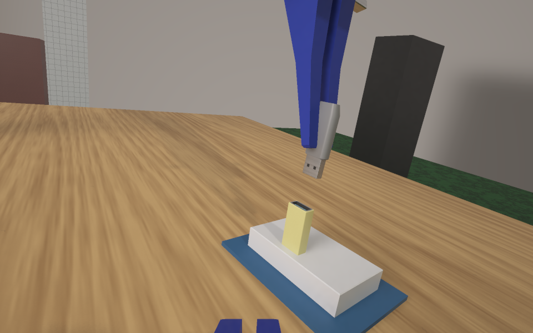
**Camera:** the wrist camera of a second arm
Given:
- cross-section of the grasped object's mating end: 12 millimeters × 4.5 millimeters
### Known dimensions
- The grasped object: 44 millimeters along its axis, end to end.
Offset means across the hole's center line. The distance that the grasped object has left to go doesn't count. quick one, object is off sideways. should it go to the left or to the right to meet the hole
to the left
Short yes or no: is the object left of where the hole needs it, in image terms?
No
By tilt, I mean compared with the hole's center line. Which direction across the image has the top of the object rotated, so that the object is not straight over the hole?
Right
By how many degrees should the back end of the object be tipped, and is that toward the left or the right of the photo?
3°, toward the left.
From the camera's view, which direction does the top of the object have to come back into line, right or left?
Left
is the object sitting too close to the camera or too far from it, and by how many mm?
too far from the camera, 5.0 mm
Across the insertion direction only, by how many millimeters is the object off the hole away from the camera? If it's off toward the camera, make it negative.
+5.0 mm
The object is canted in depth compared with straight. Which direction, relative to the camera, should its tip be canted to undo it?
Away from the camera
